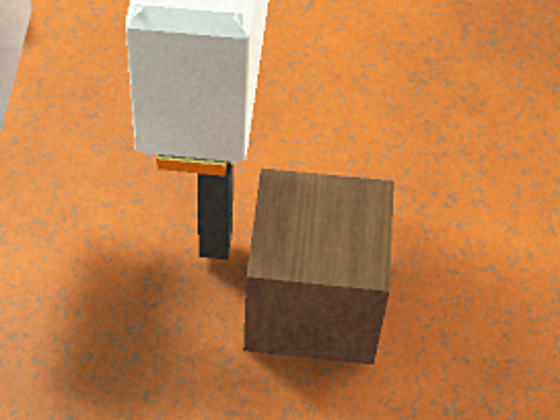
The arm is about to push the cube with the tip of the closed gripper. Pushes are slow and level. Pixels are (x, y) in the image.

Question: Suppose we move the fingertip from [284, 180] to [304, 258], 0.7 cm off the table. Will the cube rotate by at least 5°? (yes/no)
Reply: no
